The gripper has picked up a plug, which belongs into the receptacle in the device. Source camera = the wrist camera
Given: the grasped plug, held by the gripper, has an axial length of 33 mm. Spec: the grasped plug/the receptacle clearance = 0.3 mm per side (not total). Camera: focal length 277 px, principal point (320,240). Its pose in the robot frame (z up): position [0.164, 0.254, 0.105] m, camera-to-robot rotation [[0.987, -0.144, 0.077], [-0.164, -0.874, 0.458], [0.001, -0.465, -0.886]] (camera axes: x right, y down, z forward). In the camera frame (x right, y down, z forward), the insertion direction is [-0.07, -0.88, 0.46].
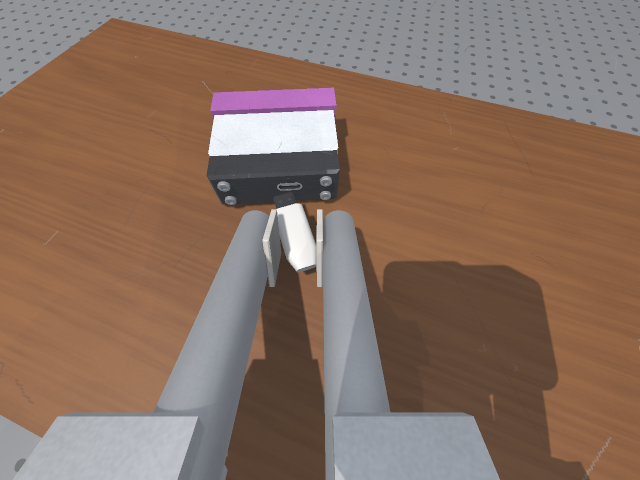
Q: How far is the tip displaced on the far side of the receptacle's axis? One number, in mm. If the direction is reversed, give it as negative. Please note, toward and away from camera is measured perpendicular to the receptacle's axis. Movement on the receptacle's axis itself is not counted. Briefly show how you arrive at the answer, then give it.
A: Tip at (282,195), receptacle at (289,186)
Gap along the axis ≈ 4.1 mm
Pushed straight in, it lands at (282,187)
Its miss has a component of 0.7 px to the far side
Scale that way ≈ 1.54 px/mm
Offset = 0.7 / 1.54 = 0.5 mm
=> 0.5
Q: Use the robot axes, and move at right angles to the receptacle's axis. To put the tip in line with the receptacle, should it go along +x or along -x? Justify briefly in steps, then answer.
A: Move right ≈ 2.8 mm, along [0.99, -0.10, -0.10]
Move to the far side ≈ -0.4 mm, along [-0.10, 0.01, -1.00]
x: 2.8 × 0.99 + -0.4 × -0.1 = 2.8 mm
=> +x
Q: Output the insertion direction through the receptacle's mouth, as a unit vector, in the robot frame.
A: [0.10, 1.00, 0.00]
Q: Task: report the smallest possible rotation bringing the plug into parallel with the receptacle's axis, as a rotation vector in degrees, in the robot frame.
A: [-5, 1, -15]
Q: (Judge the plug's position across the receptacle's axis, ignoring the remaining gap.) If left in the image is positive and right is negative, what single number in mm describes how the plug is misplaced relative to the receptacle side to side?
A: +2.8 mm
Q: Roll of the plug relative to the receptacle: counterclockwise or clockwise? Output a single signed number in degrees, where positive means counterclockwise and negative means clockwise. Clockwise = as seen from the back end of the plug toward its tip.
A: 0
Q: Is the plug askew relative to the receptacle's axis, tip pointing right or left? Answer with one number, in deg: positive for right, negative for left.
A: -15
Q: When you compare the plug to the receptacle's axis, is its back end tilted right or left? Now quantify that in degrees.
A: Right, 15 degrees
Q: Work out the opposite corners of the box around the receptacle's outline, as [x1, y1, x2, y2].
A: [278, 183, 300, 189]
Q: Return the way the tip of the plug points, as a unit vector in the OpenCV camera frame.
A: [-0.32, -0.88, 0.36]
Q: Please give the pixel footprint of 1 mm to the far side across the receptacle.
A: 1.5
